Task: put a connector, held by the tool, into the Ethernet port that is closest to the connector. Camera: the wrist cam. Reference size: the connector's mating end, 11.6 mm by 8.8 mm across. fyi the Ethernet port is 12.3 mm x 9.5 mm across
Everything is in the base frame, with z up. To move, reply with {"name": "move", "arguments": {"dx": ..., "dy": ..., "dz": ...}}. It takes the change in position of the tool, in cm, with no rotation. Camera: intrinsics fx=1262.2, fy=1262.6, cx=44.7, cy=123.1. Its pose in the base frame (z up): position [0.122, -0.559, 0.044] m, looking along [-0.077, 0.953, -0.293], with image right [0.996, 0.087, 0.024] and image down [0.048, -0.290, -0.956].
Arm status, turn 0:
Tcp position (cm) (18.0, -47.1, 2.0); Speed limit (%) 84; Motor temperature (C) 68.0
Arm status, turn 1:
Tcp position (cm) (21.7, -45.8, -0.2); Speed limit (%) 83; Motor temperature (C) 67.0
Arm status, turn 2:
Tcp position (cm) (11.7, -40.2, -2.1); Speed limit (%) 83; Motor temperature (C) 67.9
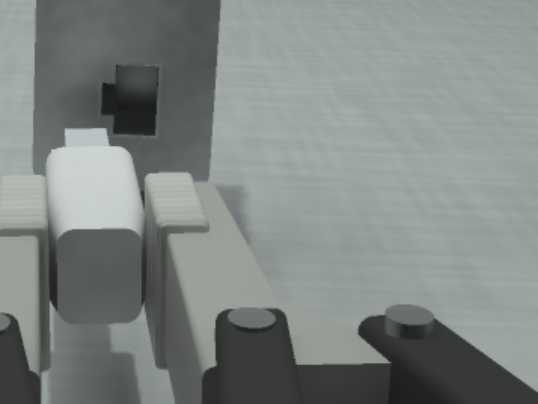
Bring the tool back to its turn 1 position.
{"name": "move", "arguments": {"dx": 10.0, "dy": -5.6, "dz": 1.9}}

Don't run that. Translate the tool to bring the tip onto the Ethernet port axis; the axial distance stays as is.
{"name": "move", "arguments": {"dx": 0.7, "dy": 0.0, "dz": 0.6}}
